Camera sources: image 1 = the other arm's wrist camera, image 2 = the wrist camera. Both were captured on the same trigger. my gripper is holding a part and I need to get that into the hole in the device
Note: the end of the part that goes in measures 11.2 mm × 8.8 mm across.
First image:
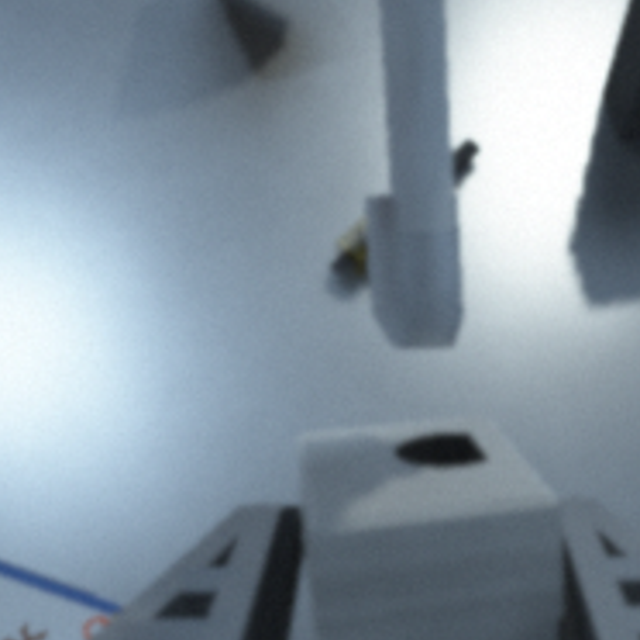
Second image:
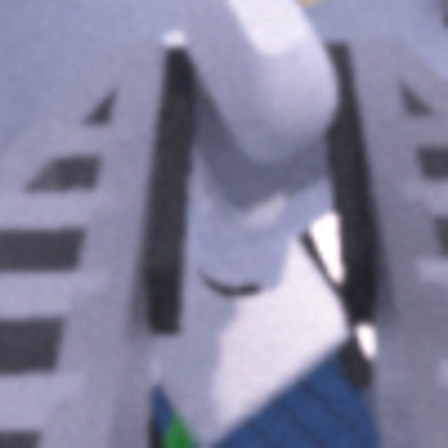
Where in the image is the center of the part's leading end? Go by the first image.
(428, 341)

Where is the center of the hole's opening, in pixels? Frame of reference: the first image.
(448, 448)

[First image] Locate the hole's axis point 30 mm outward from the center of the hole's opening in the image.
(436, 156)

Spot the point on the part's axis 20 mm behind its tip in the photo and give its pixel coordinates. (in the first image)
(418, 138)

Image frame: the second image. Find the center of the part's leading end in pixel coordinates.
(235, 243)

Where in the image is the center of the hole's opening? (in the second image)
(238, 252)

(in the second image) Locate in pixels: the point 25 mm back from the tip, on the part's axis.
(242, 181)

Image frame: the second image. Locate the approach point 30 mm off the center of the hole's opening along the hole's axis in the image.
(251, 189)

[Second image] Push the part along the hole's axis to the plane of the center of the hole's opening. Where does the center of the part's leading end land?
(231, 264)

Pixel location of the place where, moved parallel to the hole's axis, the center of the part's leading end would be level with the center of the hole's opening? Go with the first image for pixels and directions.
(433, 452)

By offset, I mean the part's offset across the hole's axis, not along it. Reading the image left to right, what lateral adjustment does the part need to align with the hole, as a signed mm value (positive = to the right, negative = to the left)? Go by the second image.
+1 mm

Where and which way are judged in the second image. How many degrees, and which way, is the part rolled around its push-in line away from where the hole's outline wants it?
6° clockwise.

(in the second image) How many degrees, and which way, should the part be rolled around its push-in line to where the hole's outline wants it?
6° counterclockwise.

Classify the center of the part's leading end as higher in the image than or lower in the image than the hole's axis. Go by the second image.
Lower

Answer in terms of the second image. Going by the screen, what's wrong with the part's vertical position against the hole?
It's low
